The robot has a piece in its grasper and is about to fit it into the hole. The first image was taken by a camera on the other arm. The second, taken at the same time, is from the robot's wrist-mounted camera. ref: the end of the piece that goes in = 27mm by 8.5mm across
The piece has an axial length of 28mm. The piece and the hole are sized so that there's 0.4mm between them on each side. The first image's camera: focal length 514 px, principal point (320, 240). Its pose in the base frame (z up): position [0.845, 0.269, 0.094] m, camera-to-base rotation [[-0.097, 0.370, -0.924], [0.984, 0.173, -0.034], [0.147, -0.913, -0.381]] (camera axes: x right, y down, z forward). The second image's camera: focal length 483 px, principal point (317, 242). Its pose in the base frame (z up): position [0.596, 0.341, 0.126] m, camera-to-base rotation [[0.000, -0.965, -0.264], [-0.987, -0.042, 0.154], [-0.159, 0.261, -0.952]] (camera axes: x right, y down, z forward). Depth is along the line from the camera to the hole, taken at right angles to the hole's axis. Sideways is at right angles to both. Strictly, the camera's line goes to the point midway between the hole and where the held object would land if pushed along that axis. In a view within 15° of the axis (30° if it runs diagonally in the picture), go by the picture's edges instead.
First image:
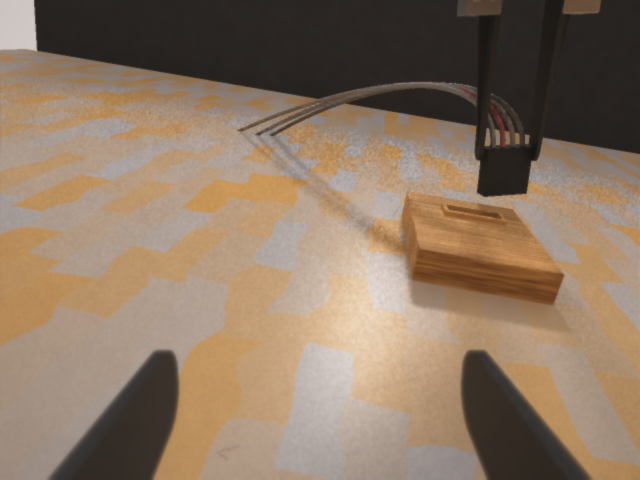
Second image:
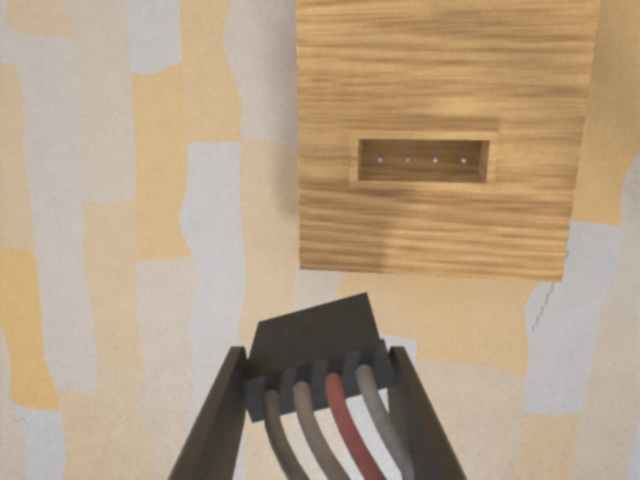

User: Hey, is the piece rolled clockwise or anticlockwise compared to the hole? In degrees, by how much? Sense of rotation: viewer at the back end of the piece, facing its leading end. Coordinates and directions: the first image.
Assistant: anticlockwise, 17 degrees
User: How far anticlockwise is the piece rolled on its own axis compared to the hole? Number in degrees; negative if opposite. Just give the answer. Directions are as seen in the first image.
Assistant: 17
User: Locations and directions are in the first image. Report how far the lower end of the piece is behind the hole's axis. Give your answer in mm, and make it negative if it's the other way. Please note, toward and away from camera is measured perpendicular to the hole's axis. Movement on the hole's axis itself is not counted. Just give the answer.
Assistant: 43.2
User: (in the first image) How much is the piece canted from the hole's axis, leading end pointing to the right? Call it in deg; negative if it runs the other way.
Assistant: 9
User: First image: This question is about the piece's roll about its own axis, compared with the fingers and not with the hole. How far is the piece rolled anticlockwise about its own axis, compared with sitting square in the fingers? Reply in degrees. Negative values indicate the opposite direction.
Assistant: 17
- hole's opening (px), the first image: (473, 211)
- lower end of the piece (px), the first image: (501, 193)
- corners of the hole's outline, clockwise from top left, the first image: (446, 204), (498, 213), (502, 219), (448, 209)
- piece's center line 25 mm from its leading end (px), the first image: (506, 151)
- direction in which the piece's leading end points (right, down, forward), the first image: [0.01, 0.93, 0.38]
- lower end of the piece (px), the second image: (317, 322)
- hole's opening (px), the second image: (421, 161)
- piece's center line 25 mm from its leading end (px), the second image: (317, 376)
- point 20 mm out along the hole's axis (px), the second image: (426, 172)
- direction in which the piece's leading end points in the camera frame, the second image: [0.00, -0.26, 0.97]
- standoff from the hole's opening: 2.3 mm
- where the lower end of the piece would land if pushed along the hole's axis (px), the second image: (318, 318)
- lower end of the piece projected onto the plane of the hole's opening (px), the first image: (500, 197)
